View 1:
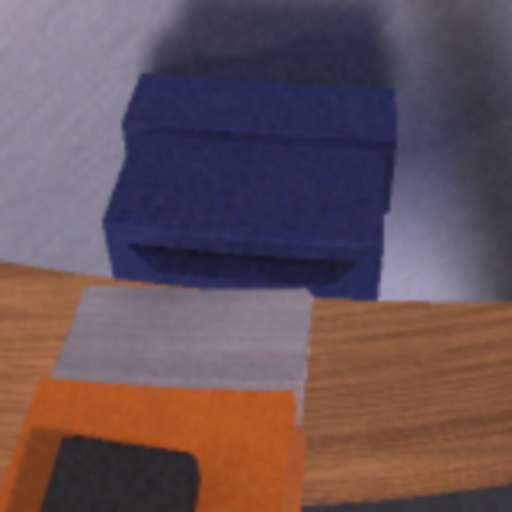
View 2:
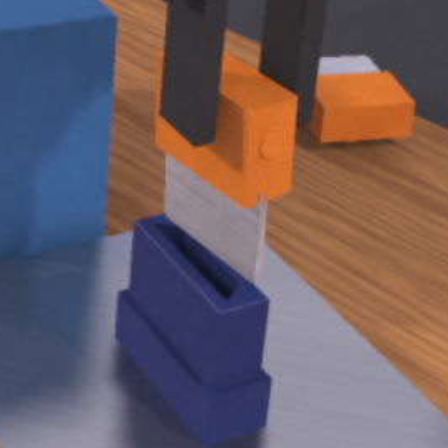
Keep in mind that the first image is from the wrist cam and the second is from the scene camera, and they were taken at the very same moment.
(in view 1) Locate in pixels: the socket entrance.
[241, 267]
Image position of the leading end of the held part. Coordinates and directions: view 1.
[198, 301]
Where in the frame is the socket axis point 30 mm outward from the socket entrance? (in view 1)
[213, 436]
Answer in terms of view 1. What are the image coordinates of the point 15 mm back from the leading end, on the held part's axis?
[180, 380]
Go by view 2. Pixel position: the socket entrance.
[199, 257]
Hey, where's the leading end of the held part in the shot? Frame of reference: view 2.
[217, 244]
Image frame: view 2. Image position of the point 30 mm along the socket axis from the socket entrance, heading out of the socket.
[210, 146]
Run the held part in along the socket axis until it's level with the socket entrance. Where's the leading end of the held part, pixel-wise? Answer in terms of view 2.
[214, 268]
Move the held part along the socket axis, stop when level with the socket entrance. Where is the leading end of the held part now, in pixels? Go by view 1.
[205, 268]
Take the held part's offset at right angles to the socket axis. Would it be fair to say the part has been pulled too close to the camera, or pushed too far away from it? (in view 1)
pushed
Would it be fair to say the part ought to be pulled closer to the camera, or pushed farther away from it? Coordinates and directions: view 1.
pulled
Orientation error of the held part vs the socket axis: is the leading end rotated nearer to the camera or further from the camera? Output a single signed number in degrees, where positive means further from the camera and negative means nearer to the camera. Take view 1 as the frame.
3
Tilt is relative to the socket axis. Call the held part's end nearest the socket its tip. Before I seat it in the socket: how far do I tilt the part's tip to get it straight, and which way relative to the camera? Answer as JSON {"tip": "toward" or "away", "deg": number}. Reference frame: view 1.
{"tip": "toward", "deg": 3}
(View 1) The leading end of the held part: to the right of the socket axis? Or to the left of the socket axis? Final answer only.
Left
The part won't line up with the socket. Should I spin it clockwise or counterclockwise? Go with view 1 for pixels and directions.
Spin it 8° clockwise.
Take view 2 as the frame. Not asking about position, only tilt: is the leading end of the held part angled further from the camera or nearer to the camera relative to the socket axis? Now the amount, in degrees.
2 deg further
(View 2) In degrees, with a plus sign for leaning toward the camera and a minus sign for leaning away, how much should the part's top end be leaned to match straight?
-2°
